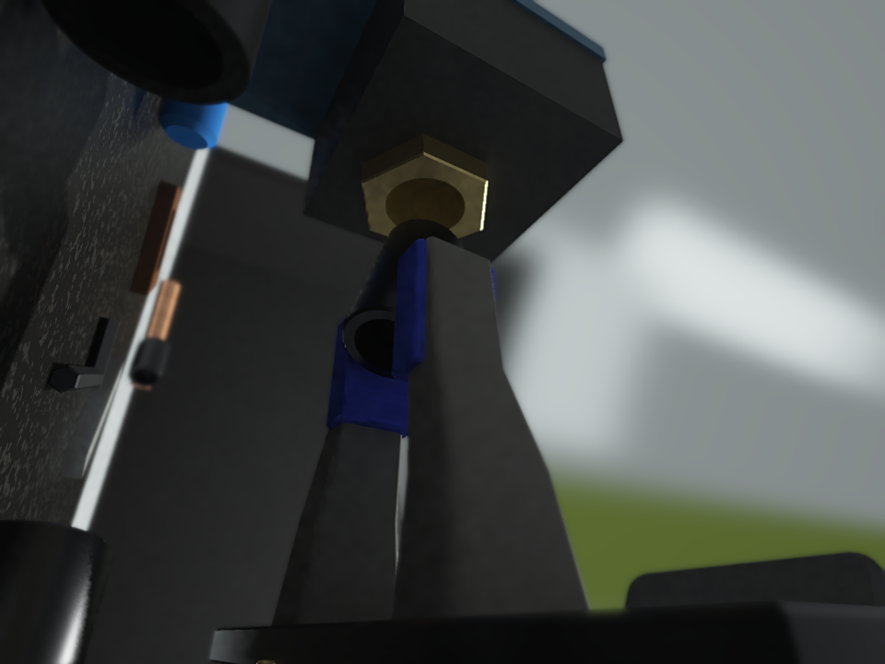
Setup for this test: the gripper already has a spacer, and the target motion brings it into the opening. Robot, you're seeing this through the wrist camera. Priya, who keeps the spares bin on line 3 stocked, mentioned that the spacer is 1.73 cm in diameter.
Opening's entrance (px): (425, 207)
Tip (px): (424, 255)
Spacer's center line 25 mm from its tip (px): (394, 334)
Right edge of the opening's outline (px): (465, 208)
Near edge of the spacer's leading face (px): (427, 219)
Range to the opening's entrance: 12.0 cm
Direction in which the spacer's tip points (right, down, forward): [0.19, -0.66, 0.72]
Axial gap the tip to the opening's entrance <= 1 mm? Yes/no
No
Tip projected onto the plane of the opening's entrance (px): (425, 208)
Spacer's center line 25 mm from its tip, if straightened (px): (423, 361)
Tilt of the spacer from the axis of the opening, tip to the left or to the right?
Right
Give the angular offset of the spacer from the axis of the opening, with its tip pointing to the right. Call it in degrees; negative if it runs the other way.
12.2
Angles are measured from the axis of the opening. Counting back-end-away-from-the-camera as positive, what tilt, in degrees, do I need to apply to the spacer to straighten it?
17.3 degrees
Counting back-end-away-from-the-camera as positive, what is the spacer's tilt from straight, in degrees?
-17.3 degrees
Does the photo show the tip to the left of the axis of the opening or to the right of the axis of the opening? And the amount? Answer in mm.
Left, 0.1 mm
